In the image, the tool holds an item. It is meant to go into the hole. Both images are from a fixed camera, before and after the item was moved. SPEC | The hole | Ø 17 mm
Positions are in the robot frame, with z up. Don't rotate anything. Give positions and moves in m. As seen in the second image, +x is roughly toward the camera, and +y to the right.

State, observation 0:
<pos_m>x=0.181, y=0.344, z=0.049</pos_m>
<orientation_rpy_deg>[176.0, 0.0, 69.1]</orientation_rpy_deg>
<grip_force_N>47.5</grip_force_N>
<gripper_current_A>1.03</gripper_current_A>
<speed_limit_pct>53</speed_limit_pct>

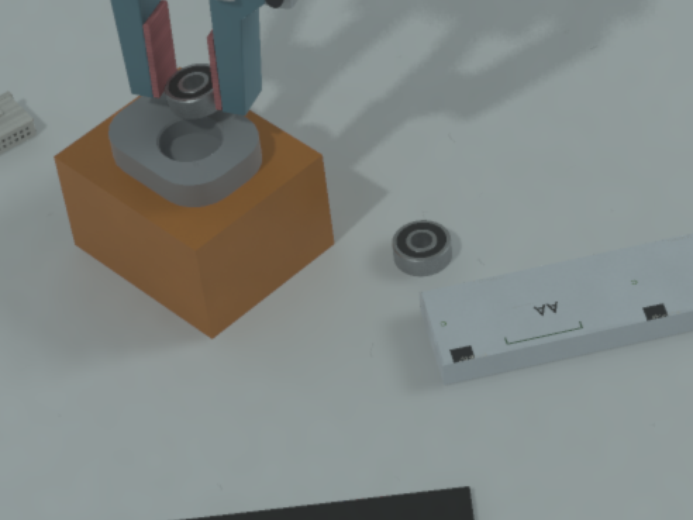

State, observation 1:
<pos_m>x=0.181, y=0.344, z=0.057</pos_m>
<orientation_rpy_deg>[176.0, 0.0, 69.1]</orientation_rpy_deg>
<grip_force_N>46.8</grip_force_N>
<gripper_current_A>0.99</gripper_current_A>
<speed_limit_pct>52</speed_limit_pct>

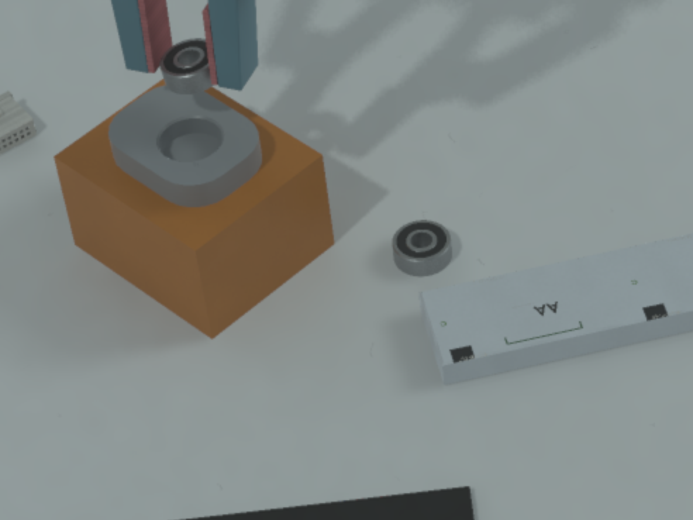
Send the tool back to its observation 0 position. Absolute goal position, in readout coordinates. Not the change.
x=0.181, y=0.344, z=0.049
